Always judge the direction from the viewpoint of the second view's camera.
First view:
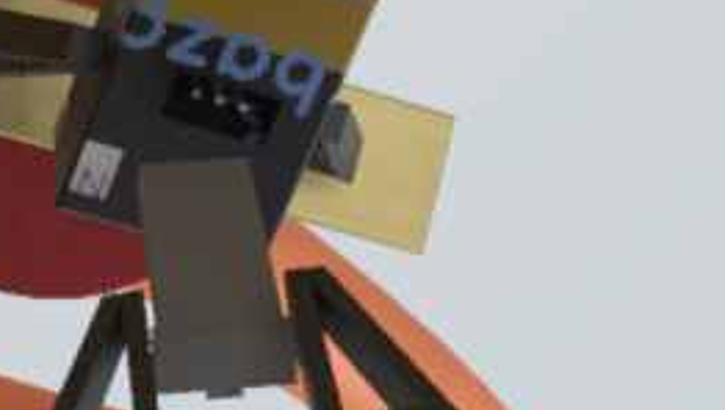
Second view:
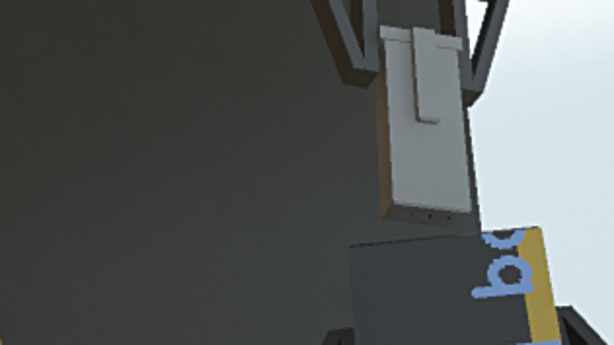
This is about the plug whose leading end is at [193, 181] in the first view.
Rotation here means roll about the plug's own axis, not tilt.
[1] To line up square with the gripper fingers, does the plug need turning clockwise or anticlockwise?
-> Clockwise
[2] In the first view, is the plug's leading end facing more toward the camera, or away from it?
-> Away
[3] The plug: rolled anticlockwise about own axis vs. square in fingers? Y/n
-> Yes
